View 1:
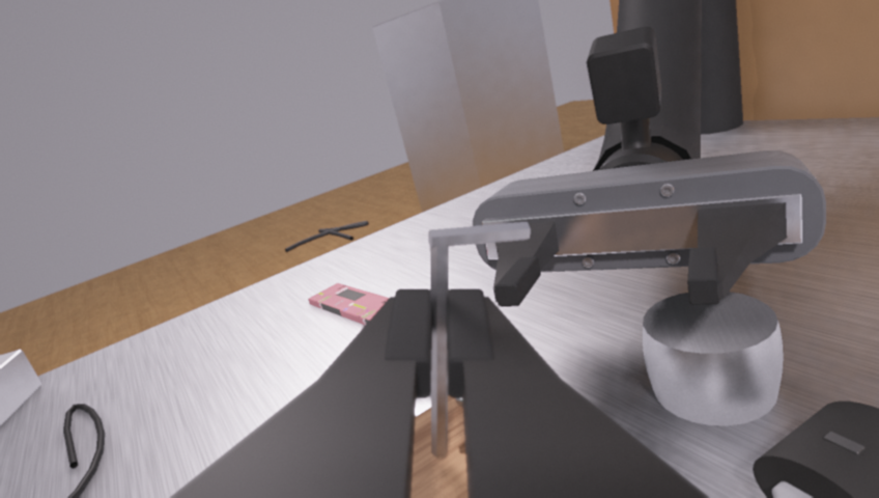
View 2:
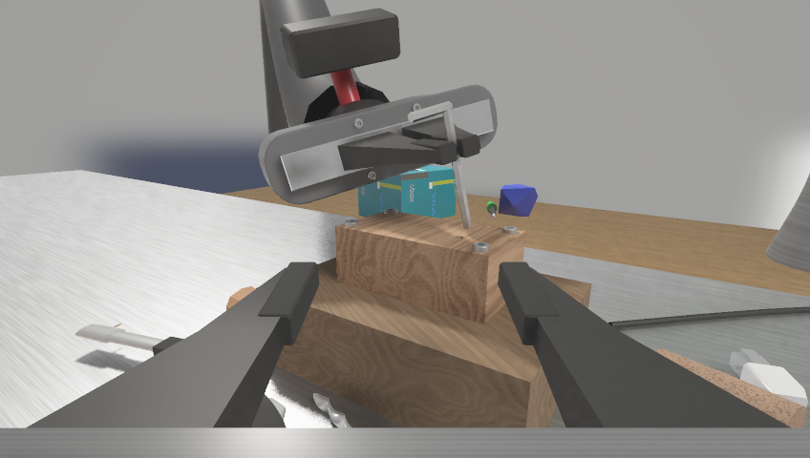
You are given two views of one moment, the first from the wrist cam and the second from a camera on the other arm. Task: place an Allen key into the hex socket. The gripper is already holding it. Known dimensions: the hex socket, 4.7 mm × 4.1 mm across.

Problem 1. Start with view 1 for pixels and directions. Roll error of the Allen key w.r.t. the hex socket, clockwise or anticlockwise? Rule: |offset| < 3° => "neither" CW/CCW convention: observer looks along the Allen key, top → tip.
clockwise
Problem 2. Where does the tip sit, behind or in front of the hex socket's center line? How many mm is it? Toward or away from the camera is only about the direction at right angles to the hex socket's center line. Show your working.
View 1: tip at (439,452), hex socket at (467,447)
View 2: tip at (467,227), hex socket at (458,237)
Let g be the gap along the axis, d the offset away from view 1's camera, and s the offset to the right in view 1
s ≈ -6.6 mm
In view 1 it looks 0.6 mm out along the axis: 0.77 g + 0.64 d + 0.02 s = 0.6
In view 2 it looks 4.2 mm out along the axis: 0.96 g - 0.21 d - 0.18 s = 4.2
Solving: g = 2.7 mm, d = -2.1 mm
So: 2.1 mm in front
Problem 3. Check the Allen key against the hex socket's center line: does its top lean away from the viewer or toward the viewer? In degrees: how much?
3° toward
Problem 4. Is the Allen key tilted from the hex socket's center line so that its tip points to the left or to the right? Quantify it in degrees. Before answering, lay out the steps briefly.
Tip at (439,452)
50 mm back along its center line: (439,246)
If it were straight, that would be at (378,252)
The difference has a component of 60.5 px to the right
At about 5.13 px/mm, that's 60.5 / 5.13 = 11.8 mm
Its top leans asin(11.8 / 50) = 14° that way, so its tip points to the left
So: 14° left
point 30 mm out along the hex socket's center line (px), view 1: (436,336)
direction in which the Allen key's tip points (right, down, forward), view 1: [0.00, 0.93, 0.36]
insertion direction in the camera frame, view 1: [0.24, 0.91, 0.34]
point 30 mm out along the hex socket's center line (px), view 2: (461,165)
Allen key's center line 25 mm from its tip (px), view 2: (457,172)
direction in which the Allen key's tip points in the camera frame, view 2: [0.21, 0.92, 0.34]
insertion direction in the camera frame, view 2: [-0.01, 0.96, 0.26]
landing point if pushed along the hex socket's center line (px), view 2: (467,233)
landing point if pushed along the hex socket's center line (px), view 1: (442,461)
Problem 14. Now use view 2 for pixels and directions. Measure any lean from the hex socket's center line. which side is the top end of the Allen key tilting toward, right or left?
left
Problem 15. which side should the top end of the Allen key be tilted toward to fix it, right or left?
right
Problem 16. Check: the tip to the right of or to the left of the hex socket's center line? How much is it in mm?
3.6 mm right
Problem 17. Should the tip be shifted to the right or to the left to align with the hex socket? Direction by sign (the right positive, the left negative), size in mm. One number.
-3.6
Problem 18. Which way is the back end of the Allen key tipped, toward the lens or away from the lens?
Toward the lens
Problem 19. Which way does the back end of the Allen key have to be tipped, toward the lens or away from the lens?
Away from the lens
